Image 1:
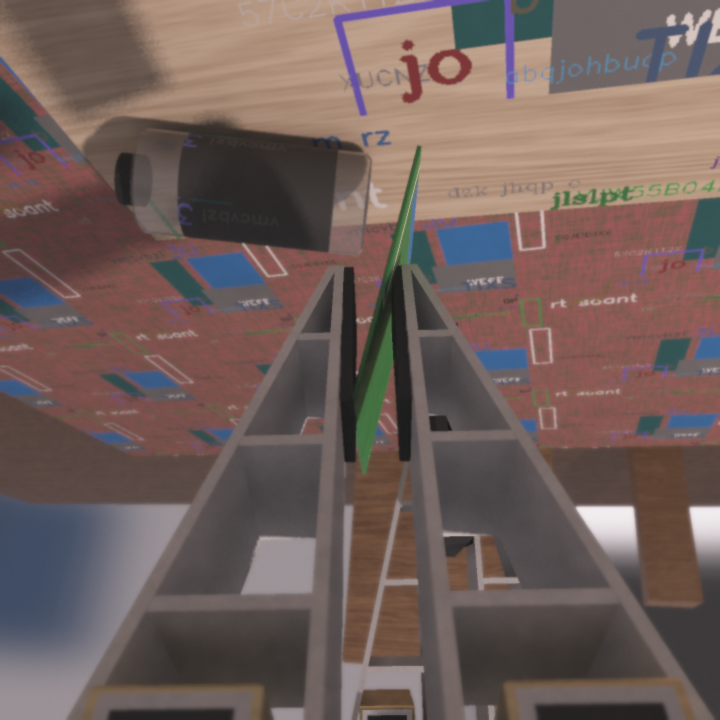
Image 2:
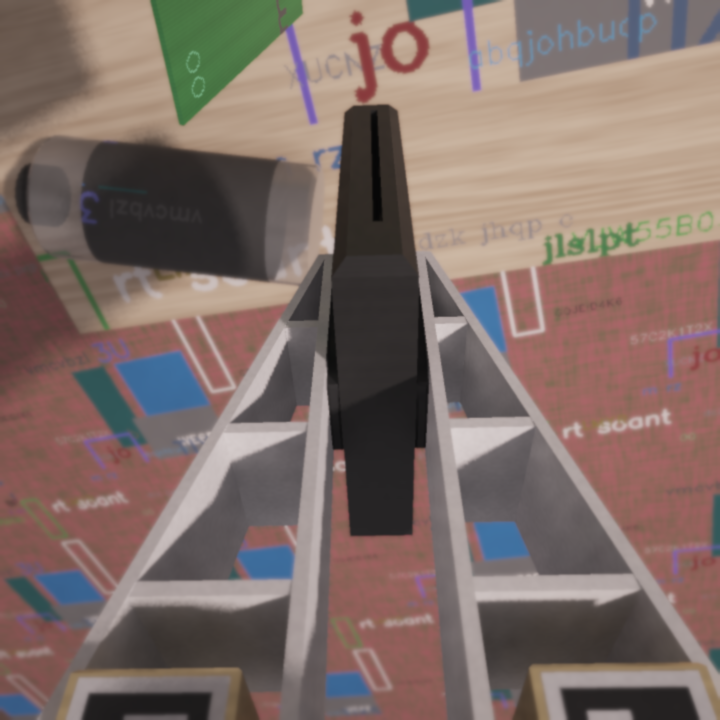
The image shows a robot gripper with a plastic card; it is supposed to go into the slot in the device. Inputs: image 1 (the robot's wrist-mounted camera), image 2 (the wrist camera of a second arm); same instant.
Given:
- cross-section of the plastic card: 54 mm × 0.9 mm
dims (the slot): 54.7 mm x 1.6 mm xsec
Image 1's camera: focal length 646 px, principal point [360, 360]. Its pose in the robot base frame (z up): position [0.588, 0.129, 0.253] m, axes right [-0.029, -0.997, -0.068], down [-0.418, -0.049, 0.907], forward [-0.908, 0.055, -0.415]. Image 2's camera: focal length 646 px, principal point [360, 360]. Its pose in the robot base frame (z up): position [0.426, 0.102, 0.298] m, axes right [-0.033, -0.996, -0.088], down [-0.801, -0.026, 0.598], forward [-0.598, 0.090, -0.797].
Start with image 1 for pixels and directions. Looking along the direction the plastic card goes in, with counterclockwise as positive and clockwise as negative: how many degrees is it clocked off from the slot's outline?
-15°

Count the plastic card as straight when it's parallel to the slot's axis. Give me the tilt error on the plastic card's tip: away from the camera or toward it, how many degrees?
Away from the camera, 5°

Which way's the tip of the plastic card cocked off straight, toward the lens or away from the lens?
Away

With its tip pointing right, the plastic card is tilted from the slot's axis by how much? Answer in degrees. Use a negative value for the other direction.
-1

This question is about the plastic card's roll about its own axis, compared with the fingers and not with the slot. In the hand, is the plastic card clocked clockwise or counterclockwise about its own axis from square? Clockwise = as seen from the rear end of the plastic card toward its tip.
Clockwise

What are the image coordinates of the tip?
[384, 389]

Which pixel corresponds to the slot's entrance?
[449, 410]

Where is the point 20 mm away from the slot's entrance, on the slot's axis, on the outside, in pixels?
[455, 389]

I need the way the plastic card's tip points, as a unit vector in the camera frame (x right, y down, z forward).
[0.03, 0.31, 0.95]

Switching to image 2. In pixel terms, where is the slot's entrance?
[375, 155]

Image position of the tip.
[251, 61]

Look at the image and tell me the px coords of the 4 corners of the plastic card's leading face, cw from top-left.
[183, 122], [297, 16], [301, 16], [189, 122]

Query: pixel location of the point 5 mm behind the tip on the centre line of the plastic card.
[247, 30]

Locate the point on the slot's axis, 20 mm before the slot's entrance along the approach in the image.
[373, 40]

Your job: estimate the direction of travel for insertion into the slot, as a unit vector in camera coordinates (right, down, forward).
[0.04, 0.78, 0.62]

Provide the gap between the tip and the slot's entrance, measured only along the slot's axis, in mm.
17.0 mm

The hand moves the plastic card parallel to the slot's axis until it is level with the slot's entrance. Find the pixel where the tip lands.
[263, 156]

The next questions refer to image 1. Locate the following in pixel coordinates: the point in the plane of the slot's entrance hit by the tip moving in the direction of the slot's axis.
[384, 407]

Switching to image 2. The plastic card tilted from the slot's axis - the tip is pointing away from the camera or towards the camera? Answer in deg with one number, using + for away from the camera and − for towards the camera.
5

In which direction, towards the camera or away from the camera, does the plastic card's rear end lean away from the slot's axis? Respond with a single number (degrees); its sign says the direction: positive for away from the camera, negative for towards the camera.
-5
